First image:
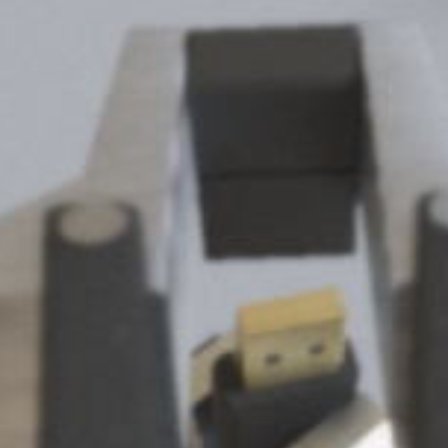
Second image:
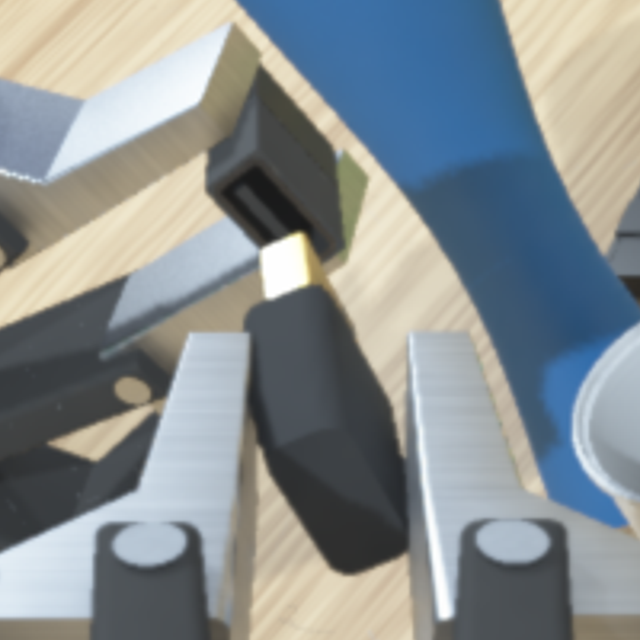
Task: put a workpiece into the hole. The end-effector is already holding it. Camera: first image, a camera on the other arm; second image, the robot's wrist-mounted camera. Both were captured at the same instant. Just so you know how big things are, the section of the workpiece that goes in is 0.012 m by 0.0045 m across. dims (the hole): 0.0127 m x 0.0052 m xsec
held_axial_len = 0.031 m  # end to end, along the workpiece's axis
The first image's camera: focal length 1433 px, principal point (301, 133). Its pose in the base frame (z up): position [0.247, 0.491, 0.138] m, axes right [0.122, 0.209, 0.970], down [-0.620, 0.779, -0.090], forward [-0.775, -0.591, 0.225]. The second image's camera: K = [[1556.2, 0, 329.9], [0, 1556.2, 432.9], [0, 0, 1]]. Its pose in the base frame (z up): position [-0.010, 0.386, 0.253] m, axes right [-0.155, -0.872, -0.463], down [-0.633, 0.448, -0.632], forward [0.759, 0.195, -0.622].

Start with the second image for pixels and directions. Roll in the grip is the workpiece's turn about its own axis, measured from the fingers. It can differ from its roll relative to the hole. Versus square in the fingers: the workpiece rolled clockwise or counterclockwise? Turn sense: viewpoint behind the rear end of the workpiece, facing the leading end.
counterclockwise
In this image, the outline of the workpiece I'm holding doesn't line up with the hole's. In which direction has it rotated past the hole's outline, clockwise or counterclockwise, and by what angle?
Clockwise, 14°.
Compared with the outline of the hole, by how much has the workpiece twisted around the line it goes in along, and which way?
Clockwise, 14°.
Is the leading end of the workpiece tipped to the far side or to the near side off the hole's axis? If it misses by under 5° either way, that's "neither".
neither
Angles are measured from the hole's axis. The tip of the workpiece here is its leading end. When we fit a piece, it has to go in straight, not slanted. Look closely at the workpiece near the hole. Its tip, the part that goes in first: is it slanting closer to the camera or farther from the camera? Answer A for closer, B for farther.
A
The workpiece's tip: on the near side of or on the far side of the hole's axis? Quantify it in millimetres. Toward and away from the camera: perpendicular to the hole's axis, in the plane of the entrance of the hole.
4 mm to the near side
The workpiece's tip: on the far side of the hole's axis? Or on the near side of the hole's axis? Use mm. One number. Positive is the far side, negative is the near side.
-4
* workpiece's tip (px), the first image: (292, 310)
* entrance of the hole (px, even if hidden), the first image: (279, 228)
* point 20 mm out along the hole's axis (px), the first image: (283, 337)
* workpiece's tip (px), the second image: (308, 289)
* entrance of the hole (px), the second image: (275, 218)
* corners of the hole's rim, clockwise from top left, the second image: (218, 191), (256, 162), (332, 245), (294, 272)
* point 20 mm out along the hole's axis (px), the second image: (279, 315)
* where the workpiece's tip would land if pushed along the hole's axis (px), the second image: (301, 186)
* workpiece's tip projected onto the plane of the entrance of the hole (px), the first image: (289, 192)
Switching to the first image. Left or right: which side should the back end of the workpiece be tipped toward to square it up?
Right
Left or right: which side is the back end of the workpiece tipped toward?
Left
